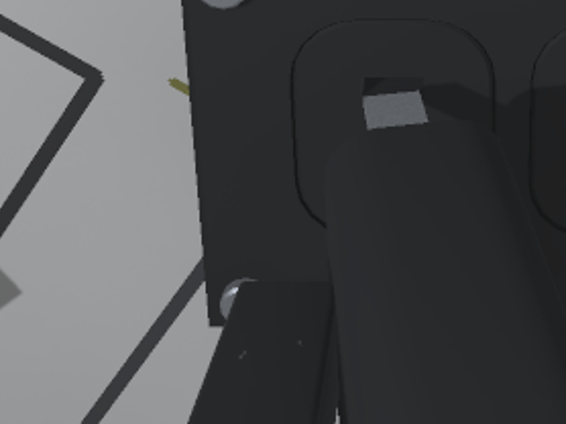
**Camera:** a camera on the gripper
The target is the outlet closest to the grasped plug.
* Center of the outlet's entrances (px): [393, 132]
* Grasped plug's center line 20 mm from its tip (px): [418, 266]
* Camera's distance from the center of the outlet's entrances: 13.7 cm
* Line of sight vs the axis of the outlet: 34°
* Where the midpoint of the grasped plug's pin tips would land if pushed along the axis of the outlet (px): [395, 114]

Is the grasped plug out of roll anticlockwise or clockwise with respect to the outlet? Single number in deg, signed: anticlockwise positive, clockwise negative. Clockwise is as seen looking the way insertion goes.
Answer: 0

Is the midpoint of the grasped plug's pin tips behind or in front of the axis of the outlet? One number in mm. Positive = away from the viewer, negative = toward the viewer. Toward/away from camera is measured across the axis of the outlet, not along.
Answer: -2.6

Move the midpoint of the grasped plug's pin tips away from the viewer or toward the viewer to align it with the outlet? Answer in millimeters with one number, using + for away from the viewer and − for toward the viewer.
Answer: +2.6

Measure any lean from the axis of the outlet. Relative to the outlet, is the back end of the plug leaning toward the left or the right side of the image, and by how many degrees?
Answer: Toward the right side, 11 degrees

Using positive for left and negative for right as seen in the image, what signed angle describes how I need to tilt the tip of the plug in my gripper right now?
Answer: -11°

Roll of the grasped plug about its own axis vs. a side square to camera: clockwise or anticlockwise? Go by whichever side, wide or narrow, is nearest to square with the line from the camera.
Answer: Clockwise

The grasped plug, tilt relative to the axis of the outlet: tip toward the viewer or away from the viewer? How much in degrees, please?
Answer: 1° away

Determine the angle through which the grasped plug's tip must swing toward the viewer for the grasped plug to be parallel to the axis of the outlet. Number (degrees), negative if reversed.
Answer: +1
